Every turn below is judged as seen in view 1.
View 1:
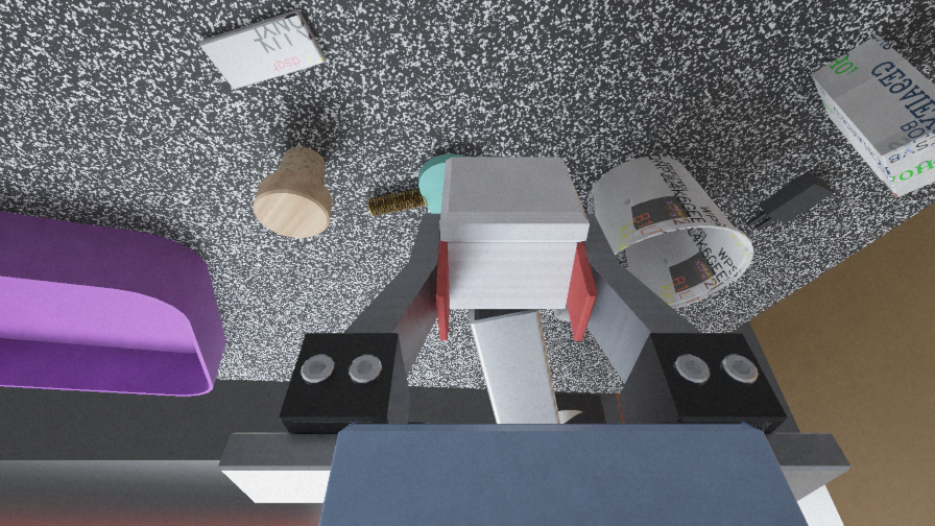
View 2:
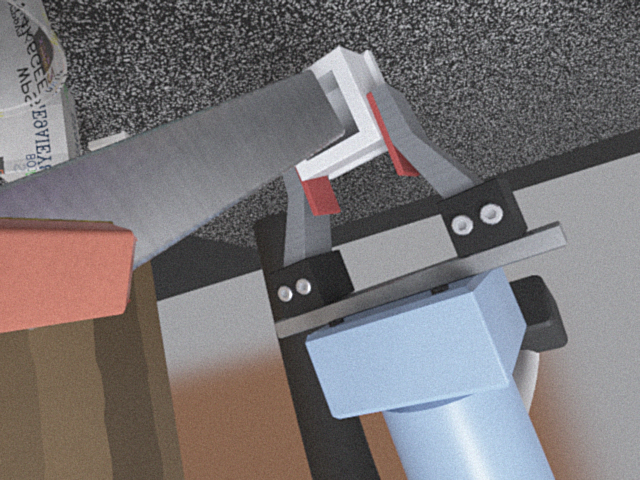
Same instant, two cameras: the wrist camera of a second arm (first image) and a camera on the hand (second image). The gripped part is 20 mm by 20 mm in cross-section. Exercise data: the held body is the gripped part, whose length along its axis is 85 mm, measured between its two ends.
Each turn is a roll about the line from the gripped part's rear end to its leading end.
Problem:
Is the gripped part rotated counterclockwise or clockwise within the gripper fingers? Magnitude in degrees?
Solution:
28° clockwise

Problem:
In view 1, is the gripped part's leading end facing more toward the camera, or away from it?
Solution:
Toward

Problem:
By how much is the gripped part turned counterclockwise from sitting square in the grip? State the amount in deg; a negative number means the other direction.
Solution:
-28
